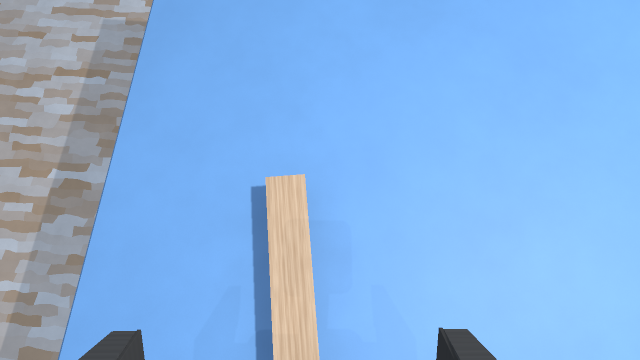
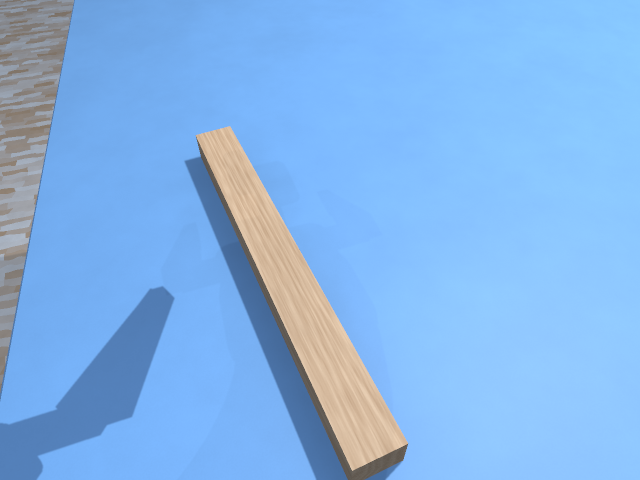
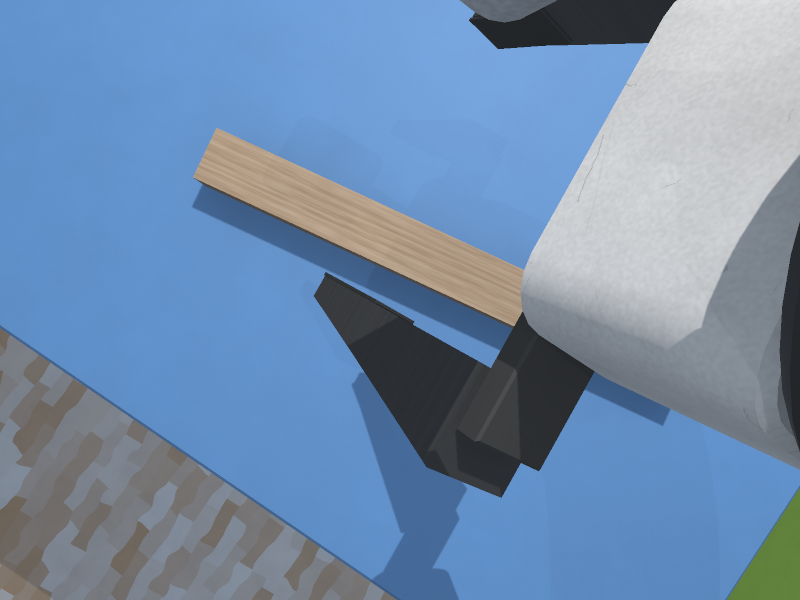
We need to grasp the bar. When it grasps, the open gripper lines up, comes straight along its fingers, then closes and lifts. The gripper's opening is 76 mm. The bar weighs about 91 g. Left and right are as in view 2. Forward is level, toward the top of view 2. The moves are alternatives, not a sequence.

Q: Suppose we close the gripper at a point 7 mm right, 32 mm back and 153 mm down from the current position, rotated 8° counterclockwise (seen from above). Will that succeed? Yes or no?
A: Yes

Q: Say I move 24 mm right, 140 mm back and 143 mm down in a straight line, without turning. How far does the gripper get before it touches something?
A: All the way

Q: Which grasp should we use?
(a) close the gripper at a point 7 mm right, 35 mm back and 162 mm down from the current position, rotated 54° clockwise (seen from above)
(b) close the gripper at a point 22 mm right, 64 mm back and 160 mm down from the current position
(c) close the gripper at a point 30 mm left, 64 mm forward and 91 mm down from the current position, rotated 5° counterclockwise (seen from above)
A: (b)

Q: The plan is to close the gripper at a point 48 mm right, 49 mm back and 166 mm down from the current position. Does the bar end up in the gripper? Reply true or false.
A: false

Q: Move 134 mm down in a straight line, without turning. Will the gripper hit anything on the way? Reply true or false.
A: false

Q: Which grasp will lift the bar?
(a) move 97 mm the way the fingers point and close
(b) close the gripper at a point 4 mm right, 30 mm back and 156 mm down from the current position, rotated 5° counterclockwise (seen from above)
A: (b)

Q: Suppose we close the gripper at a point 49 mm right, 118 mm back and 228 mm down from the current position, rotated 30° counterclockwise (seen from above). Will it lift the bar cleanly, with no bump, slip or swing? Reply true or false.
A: false
